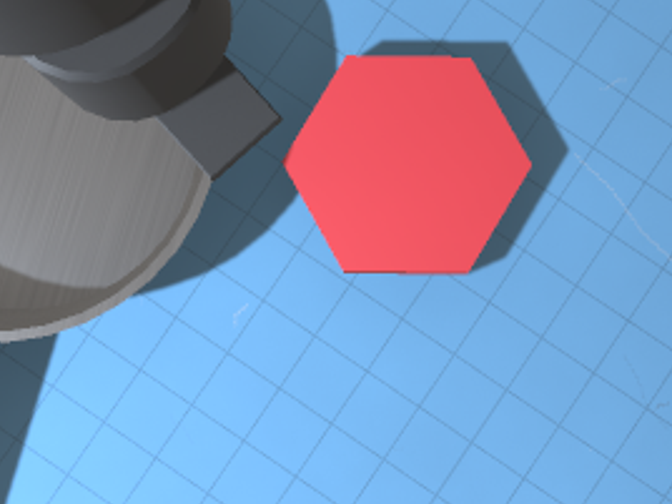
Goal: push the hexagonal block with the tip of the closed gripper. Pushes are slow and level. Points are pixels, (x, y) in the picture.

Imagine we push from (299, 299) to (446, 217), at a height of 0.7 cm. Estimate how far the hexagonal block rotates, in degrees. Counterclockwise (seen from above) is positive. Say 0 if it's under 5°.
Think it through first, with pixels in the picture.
In the picture, it goes mostly right.
The center of mass is at (406, 165).
The push's line passes below the center of mass.
Pushing right, below the center of mass, turns it counterclockwise.
Answer: 33
